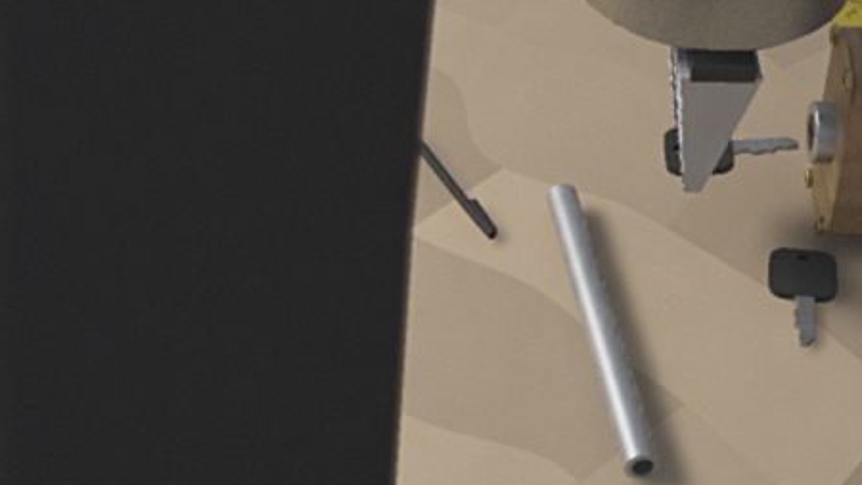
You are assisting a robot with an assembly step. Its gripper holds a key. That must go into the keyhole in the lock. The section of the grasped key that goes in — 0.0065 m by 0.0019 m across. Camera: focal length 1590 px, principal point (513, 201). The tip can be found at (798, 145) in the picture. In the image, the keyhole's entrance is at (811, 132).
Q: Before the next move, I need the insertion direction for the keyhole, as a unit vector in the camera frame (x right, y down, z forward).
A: [1.00, 0.01, 0.01]

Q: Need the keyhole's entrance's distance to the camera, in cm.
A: 53.4 cm

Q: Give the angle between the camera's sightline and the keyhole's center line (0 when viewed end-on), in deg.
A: 79°

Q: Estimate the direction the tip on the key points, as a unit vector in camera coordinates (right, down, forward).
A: [1.00, -0.05, -0.05]

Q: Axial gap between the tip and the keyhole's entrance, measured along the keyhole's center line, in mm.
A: 5.0 mm

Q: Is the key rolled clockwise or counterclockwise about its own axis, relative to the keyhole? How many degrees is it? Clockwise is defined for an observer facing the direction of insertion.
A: Hard to tell from this view: probably between 27° clockwise and 18° counterclockwise. I'd look again from closer, or from another side.

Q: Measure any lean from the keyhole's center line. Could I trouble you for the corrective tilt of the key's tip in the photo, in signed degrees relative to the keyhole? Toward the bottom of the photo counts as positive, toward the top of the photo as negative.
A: +4°

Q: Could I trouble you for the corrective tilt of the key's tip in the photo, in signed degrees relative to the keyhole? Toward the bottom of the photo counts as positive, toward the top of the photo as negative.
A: +4°

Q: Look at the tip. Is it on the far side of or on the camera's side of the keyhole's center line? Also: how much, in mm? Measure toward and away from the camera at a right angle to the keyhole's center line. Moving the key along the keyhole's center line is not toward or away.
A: Unclear from this view: somewhere between 7.0 mm to the camera's side and 6.0 mm to the far side. I'd look again from closer, or from another side.

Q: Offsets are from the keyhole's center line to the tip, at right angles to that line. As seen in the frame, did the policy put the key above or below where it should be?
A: Below

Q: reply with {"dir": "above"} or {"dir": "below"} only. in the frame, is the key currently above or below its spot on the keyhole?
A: {"dir": "below"}

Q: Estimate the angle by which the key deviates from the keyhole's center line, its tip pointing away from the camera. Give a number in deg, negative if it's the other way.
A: -3
